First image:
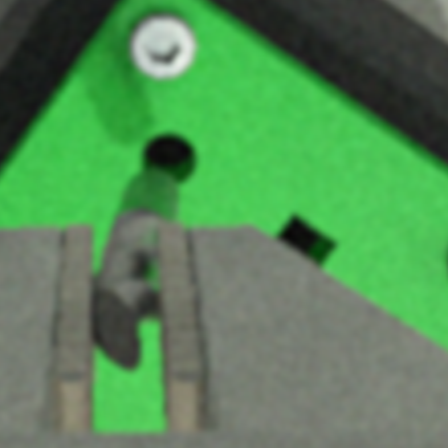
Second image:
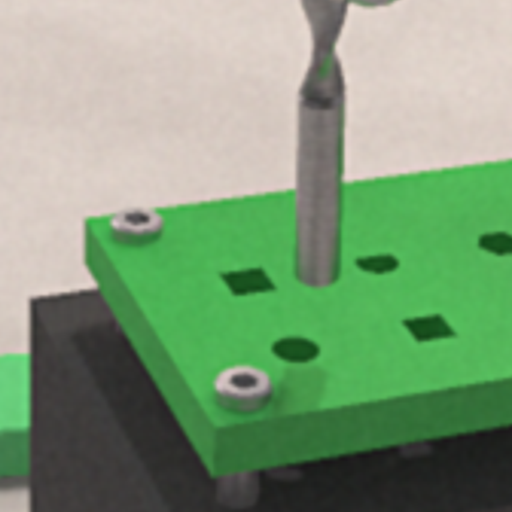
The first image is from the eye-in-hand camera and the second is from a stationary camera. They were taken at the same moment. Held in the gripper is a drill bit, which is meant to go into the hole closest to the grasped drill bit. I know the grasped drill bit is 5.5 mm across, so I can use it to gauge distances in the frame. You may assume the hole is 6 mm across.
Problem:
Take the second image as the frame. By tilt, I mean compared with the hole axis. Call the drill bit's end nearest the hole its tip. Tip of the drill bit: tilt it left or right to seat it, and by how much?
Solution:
Left by 2.2°

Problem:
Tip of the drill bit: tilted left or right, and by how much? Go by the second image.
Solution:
Right by 2.2°

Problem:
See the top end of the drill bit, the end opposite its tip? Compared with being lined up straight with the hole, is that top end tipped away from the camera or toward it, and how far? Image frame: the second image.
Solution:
Toward the camera, 8.4 degrees.

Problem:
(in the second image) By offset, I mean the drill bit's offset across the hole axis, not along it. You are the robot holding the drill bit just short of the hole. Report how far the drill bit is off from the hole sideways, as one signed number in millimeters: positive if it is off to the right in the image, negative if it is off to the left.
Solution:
+2 mm

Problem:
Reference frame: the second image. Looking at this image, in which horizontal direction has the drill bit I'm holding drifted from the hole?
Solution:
To the right.

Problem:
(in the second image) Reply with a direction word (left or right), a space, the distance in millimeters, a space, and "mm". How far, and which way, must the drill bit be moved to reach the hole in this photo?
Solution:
left 2 mm
